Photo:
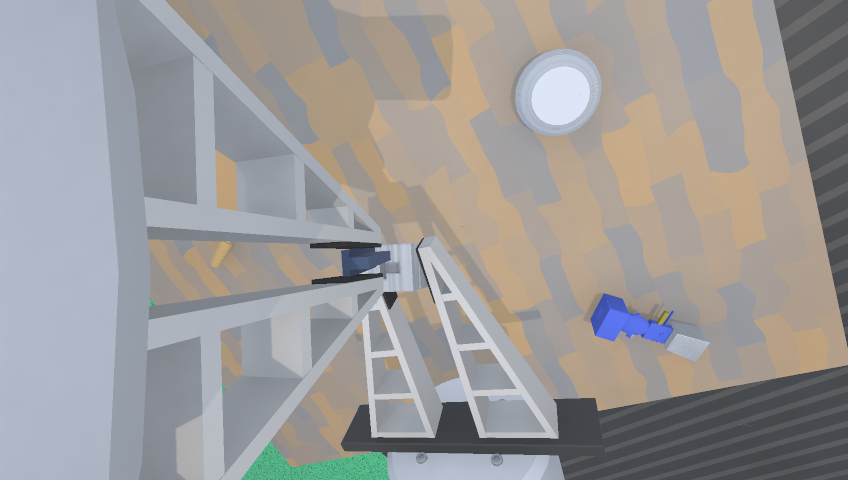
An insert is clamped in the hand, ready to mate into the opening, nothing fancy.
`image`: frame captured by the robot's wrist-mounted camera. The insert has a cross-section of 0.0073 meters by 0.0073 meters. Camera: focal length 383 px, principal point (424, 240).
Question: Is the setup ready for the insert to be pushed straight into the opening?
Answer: Not yet. Tilt the insert's rear end 4° up in the image and 11° farther from the camera, pivoting on its tip. Move the insert 4 mm down in the image and 1 mm closer to the camera. Then slide it straight in.
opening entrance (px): (389, 268)
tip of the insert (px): (379, 256)
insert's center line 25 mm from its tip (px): (358, 262)
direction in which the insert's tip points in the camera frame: [0.12, -0.03, 0.99]
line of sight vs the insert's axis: 14°
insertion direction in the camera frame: [0.31, 0.03, 0.95]
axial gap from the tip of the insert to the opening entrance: 6 mm
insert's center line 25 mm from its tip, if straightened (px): (342, 257)
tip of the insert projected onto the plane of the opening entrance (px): (386, 255)
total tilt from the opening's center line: 12°
